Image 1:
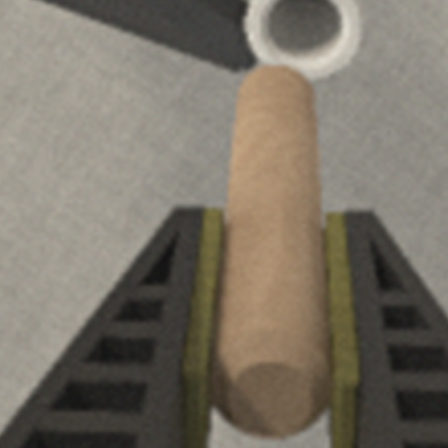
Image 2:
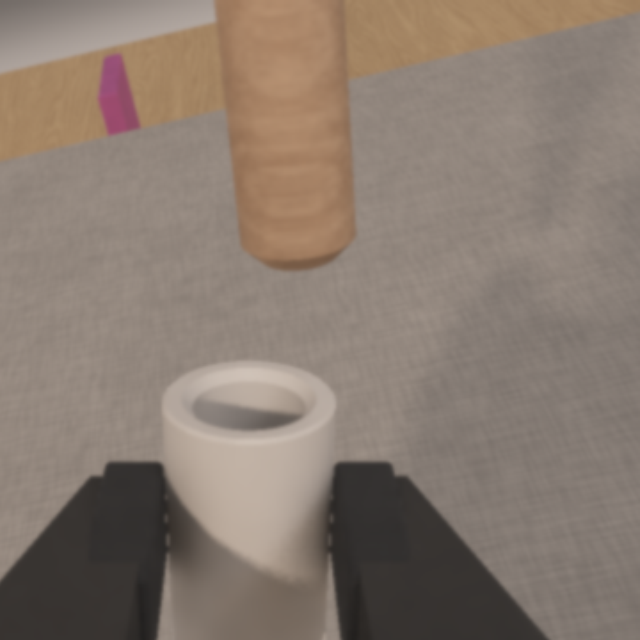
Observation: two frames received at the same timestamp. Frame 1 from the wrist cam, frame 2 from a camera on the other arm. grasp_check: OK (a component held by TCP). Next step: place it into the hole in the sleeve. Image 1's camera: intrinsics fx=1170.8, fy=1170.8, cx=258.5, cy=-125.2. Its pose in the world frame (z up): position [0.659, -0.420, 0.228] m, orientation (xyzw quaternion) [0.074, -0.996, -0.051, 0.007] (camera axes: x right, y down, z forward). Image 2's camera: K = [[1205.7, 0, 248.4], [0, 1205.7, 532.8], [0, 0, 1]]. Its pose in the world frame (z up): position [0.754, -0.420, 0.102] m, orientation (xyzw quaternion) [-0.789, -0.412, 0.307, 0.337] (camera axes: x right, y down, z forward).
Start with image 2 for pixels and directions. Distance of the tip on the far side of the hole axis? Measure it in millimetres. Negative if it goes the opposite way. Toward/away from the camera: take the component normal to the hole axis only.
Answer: -0.4
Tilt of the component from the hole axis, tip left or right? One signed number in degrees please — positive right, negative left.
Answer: +6
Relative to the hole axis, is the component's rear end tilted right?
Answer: no
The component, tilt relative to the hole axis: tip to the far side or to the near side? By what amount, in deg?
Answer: 0°
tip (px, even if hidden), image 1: (276, 95)
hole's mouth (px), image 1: (304, 28)
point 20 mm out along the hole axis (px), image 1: (298, 82)
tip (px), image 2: (299, 256)
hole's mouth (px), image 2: (248, 397)
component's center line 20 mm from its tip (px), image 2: (283, 56)
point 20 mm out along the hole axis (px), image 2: (248, 225)
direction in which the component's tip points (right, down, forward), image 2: [0.10, 0.82, 0.56]
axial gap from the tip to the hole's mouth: 16.9 mm
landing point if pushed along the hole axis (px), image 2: (296, 399)
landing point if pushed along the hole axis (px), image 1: (283, 48)
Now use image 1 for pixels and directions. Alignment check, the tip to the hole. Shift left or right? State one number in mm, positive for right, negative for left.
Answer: +3.1
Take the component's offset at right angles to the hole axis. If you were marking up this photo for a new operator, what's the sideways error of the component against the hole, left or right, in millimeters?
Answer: Left, 3.1 mm
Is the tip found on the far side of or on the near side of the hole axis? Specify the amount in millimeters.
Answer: far side, 4.3 mm
